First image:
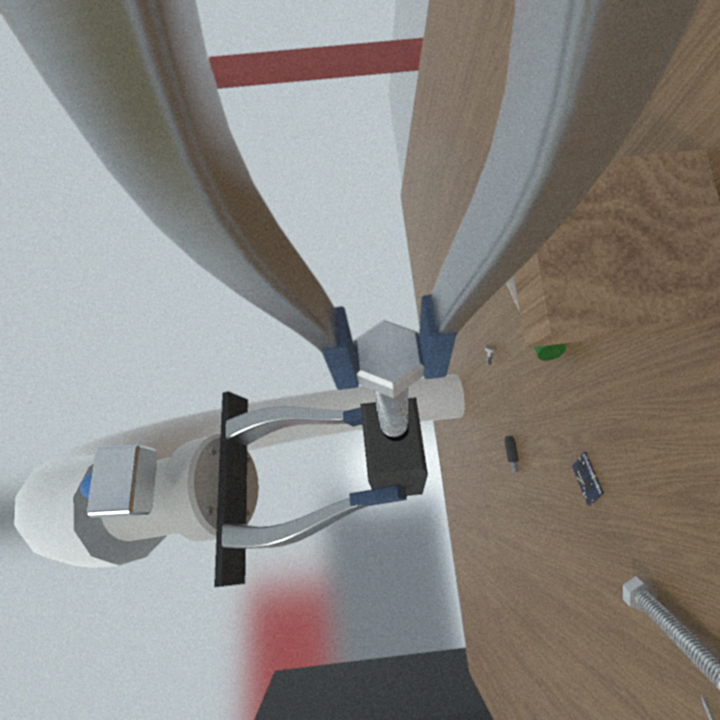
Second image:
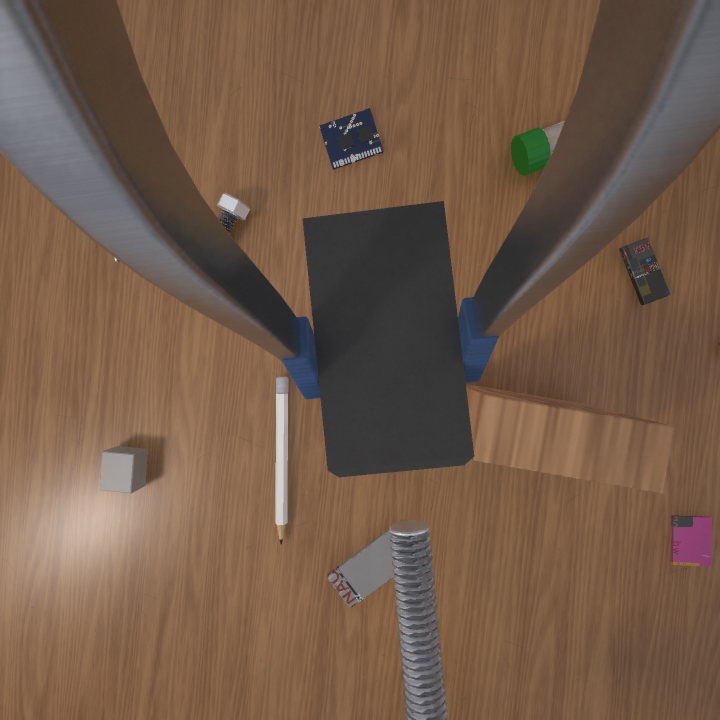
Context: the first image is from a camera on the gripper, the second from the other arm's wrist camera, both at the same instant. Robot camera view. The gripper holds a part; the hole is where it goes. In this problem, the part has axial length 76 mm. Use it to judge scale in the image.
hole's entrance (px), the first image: [395, 428]
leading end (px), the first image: [393, 423]
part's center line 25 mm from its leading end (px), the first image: [392, 406]
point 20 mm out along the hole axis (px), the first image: [395, 415]
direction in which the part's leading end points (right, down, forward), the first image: [0.09, 0.40, 0.91]
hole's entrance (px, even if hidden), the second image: [411, 461]
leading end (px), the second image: [409, 525]
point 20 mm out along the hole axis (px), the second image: [419, 530]
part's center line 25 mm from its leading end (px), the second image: [417, 615]
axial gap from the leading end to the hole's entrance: 18.1 mm
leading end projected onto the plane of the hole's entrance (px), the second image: [402, 462]
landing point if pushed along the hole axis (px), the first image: [394, 434]
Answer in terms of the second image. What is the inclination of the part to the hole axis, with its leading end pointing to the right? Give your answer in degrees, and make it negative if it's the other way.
1
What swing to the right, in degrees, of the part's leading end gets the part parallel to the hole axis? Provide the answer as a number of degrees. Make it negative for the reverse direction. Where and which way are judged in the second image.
-1
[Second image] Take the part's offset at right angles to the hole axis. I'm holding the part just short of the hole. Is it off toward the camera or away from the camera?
It's off toward the camera.
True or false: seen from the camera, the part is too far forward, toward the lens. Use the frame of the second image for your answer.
True
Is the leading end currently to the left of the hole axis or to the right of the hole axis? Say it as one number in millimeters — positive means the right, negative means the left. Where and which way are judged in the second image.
-2.8
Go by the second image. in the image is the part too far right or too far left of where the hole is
too far left
